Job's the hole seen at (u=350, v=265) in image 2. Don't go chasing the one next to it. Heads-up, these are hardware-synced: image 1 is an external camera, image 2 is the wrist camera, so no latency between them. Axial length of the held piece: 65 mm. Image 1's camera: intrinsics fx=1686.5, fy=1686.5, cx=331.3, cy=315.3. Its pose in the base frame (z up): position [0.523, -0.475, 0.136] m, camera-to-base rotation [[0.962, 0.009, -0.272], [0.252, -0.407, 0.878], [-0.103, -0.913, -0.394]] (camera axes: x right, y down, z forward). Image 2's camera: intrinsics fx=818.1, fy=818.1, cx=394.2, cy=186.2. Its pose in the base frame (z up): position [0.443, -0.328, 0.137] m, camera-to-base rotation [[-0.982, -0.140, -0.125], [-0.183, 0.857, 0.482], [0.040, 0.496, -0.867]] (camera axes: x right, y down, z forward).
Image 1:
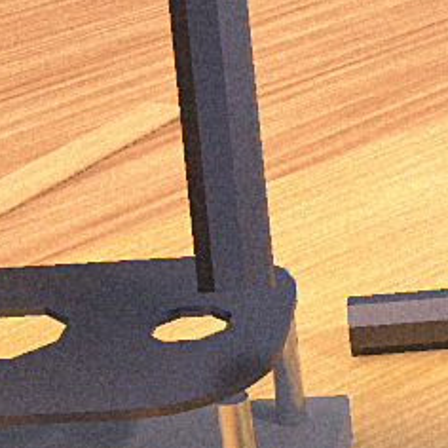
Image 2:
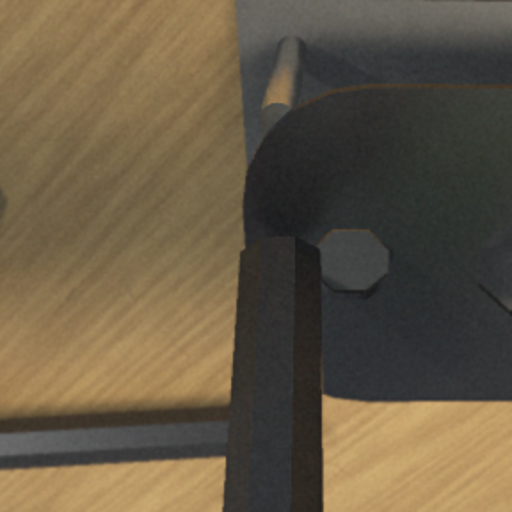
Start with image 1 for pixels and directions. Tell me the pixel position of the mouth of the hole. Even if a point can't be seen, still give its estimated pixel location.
(188, 322)
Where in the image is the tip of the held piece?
(237, 289)
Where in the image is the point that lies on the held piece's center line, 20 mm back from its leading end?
(223, 151)
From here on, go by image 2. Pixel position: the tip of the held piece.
(281, 259)
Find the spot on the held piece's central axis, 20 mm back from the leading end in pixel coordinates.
(277, 395)
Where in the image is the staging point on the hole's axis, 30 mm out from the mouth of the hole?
(348, 413)
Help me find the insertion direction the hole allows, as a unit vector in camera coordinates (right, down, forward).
[-0.04, -0.50, 0.87]
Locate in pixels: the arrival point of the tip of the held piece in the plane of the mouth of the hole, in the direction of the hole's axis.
(285, 230)
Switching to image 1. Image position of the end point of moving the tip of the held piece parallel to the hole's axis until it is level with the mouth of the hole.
(243, 336)
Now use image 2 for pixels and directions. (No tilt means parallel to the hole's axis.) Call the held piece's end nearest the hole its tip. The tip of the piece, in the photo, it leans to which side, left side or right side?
left
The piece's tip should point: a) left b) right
b
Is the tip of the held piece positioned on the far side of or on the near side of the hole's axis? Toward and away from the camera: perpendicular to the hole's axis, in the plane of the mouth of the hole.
Near side
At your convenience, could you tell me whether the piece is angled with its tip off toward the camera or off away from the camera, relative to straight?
Toward
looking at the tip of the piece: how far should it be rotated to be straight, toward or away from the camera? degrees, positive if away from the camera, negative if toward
+20°
